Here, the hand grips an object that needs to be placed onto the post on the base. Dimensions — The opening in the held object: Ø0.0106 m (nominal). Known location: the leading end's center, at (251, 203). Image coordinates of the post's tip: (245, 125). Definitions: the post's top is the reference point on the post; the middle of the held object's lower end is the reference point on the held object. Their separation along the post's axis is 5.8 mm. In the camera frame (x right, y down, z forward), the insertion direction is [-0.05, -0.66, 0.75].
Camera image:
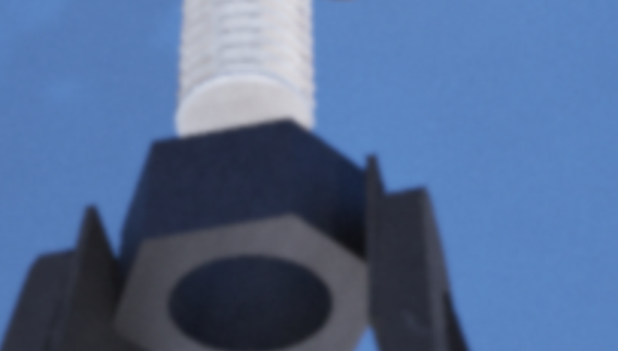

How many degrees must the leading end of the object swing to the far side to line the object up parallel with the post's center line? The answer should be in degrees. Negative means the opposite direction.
0

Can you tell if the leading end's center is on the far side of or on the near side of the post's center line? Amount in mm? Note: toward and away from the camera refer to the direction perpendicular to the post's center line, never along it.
1.6 mm to the far side

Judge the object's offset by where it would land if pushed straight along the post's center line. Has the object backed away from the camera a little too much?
Yes

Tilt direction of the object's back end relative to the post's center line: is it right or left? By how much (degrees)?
0°

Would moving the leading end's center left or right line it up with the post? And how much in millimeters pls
0.5 mm left

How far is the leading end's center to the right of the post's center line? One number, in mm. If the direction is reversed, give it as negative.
0.5
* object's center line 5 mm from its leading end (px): (251, 262)
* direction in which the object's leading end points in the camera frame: [-0.05, -0.66, 0.75]
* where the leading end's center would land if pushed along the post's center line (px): (252, 141)
